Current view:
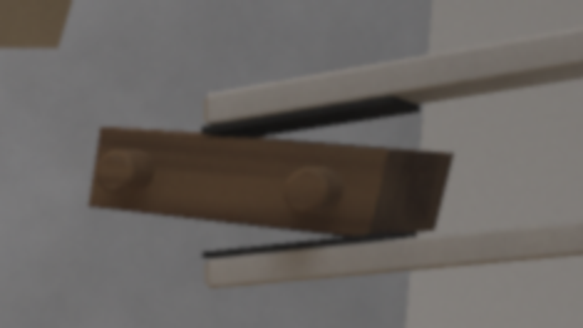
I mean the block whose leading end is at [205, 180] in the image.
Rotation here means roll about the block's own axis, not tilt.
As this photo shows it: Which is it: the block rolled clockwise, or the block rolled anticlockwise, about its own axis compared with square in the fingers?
clockwise

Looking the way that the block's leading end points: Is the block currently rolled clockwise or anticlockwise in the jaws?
anticlockwise

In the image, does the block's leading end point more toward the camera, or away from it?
toward

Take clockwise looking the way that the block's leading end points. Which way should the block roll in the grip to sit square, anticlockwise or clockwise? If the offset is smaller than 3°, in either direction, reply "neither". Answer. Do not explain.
clockwise
